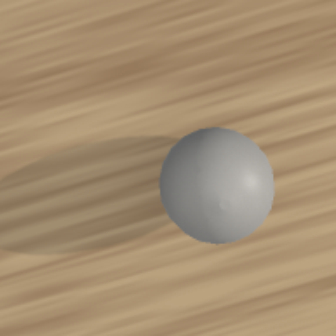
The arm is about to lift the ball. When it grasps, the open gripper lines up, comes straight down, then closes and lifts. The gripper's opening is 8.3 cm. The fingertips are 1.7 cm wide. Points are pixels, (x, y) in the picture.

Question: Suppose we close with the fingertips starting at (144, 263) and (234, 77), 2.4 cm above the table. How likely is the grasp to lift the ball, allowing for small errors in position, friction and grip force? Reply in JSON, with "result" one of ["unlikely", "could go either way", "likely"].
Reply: {"result": "likely"}
